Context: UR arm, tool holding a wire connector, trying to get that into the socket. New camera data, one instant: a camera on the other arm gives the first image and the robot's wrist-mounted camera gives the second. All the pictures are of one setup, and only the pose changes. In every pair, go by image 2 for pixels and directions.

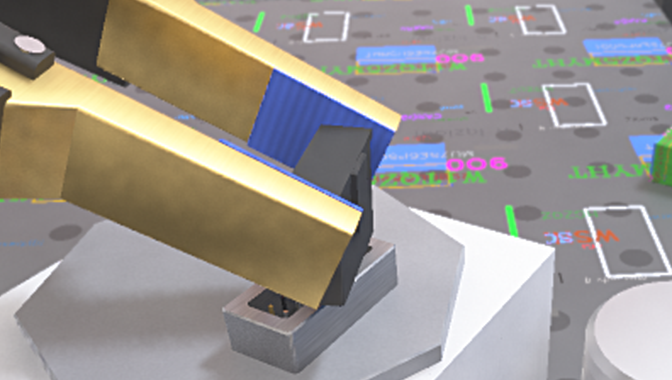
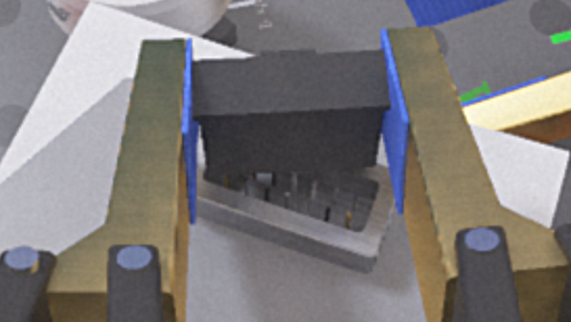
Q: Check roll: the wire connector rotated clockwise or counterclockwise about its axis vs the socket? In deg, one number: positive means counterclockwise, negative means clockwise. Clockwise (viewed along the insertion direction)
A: 23
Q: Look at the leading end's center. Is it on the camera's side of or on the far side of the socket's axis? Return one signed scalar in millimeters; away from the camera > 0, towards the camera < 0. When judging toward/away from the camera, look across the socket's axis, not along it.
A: 5.8
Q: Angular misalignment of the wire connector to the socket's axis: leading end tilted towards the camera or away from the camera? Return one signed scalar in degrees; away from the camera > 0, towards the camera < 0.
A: -2
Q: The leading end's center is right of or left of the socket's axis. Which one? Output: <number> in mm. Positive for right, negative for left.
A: -0.3

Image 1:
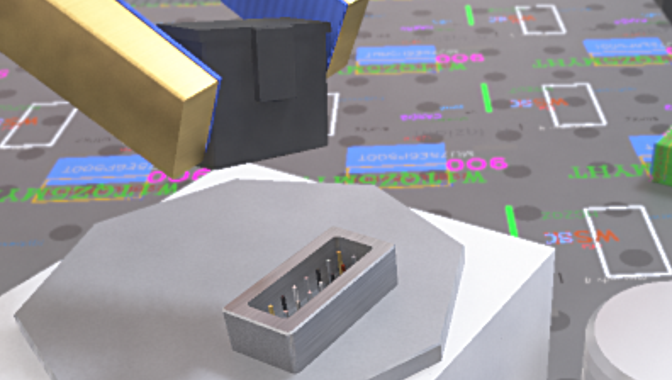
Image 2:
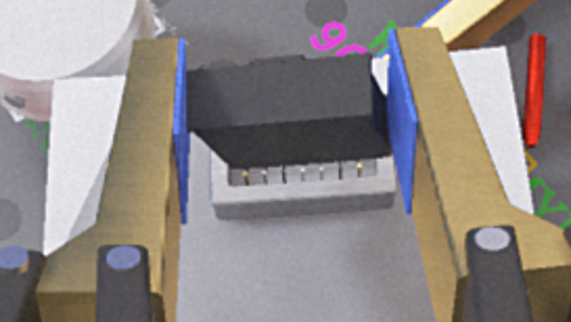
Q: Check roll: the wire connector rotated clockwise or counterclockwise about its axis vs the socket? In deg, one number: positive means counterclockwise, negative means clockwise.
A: -5
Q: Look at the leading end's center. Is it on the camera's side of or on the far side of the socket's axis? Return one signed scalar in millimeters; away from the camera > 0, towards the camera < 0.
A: -7.9
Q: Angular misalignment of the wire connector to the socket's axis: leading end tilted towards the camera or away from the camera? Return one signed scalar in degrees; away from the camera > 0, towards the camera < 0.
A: 3
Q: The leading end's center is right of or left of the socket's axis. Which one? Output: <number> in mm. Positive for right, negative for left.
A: 2.1

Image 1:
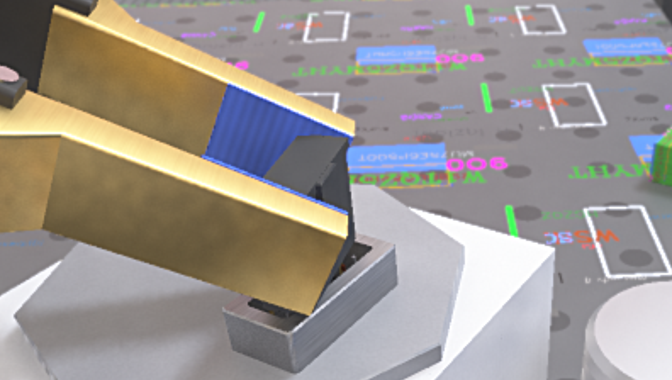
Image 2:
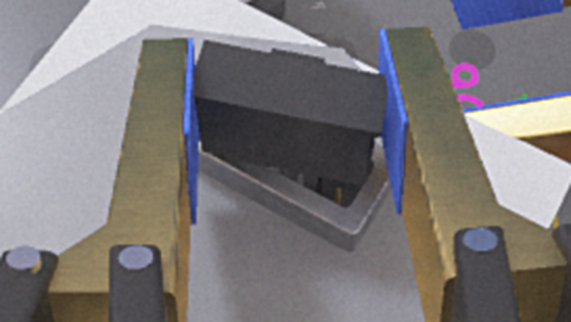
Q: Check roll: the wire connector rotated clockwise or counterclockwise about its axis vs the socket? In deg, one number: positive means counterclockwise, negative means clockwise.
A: 18
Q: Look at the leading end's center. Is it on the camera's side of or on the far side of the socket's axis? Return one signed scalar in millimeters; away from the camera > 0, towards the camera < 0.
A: 0.1
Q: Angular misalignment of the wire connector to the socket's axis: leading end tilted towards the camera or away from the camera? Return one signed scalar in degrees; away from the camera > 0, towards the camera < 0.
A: 0
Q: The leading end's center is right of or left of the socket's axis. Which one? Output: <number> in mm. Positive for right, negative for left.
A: 0.0
